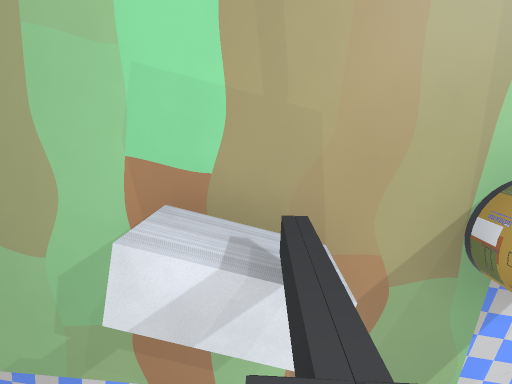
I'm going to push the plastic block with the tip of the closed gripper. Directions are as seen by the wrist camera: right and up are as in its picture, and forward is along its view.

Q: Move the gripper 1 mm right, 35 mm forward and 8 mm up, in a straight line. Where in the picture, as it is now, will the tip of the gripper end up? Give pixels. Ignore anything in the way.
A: [286, 211]

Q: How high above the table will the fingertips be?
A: 10 mm

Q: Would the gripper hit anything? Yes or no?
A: No
